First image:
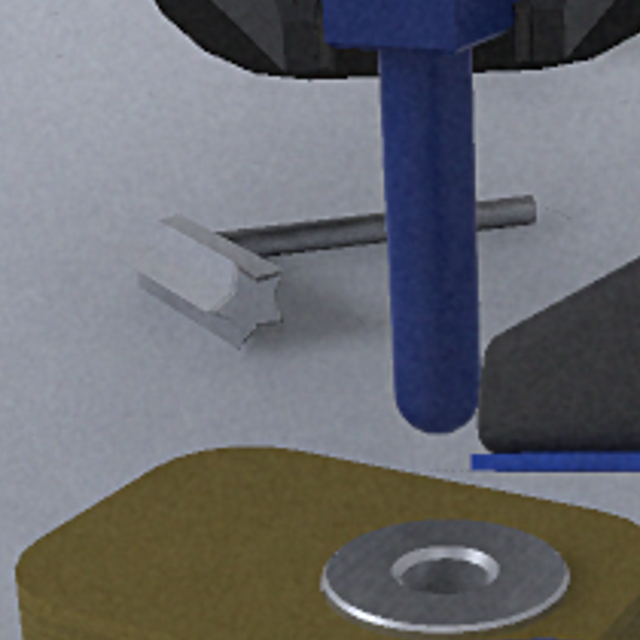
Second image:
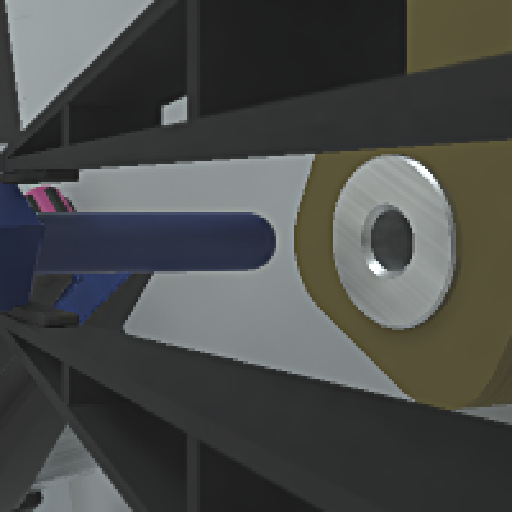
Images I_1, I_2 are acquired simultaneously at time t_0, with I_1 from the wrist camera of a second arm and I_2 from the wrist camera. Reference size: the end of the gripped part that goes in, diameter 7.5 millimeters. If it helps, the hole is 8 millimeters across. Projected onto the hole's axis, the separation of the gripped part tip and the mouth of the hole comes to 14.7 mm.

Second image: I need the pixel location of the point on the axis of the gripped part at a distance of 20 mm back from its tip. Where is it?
x=127, y=242
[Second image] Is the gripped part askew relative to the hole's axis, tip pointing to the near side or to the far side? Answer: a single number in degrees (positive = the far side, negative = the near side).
0
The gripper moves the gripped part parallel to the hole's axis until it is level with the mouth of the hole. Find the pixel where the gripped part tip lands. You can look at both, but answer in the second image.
x=370, y=237
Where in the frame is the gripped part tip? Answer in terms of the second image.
x=271, y=241
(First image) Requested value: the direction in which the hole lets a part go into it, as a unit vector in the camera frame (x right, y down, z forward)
[0.02, 0.92, 0.40]
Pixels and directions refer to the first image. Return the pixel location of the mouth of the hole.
x=445, y=569
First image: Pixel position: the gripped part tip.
x=439, y=430
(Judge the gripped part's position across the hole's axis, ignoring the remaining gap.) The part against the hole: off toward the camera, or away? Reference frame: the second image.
away
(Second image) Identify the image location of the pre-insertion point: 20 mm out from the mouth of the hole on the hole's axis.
x=247, y=246
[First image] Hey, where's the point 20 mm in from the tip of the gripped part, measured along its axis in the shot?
x=430, y=204
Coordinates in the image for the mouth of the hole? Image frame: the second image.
x=386, y=241
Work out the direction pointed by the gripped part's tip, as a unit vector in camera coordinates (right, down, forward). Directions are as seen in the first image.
[0.05, 0.92, 0.39]
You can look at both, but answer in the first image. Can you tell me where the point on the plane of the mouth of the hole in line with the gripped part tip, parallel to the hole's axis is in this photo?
x=441, y=584
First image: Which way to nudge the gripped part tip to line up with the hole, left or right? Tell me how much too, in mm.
0 mm
